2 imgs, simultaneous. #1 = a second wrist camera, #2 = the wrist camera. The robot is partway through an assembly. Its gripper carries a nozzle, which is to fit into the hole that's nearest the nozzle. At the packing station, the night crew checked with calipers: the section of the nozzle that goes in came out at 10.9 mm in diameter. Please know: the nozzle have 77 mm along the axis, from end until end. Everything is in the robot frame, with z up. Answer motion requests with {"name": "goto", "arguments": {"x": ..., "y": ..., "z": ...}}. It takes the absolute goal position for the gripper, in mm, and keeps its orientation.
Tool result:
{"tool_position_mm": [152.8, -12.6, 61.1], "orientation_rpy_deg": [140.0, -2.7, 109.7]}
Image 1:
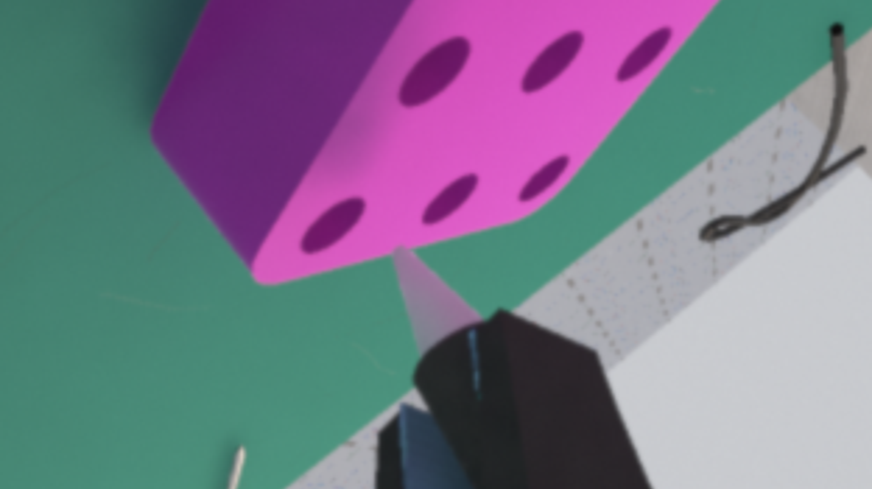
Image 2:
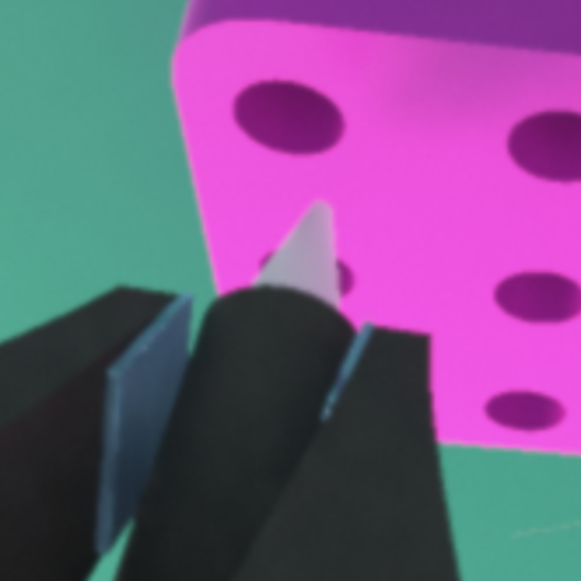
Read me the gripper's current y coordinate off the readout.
-12.6
